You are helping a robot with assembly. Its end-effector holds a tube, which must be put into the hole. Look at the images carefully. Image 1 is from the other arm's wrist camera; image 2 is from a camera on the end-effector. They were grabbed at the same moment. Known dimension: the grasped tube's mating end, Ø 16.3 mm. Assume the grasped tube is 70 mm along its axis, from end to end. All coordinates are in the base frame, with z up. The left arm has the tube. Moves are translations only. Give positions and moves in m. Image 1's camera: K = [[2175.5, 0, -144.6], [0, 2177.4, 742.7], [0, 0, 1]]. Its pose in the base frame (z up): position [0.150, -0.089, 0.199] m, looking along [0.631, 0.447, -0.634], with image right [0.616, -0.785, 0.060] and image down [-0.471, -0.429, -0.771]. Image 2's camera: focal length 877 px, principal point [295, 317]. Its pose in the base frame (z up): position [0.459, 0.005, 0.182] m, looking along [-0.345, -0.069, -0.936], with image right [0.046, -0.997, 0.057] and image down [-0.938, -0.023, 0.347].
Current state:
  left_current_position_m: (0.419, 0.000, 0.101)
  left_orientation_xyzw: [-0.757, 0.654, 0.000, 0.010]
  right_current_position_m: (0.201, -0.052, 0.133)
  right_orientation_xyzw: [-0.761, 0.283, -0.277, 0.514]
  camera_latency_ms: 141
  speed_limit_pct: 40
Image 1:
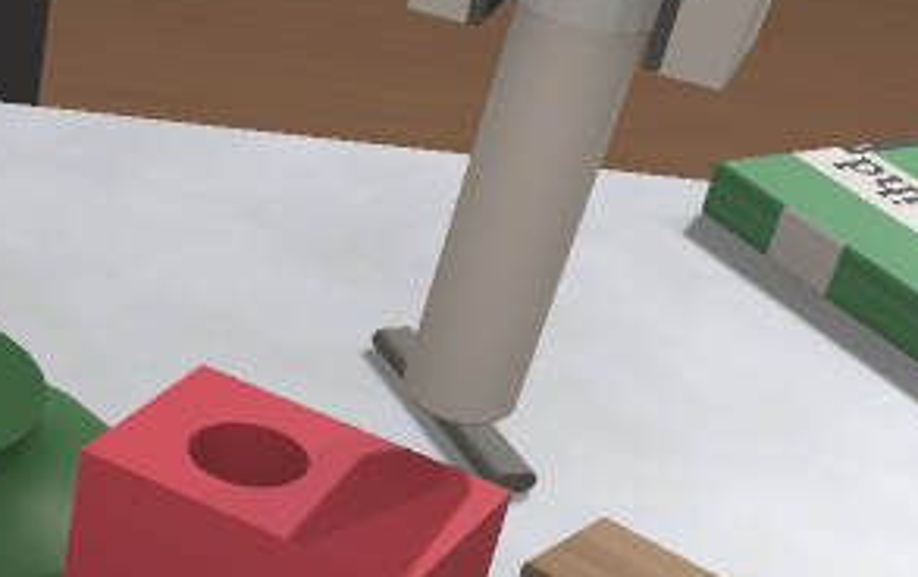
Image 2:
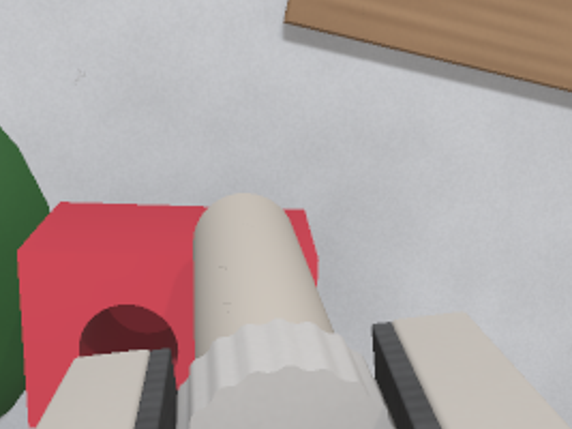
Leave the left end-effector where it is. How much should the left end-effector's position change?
(0.000, 0.000, 0.000)
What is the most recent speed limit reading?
40%
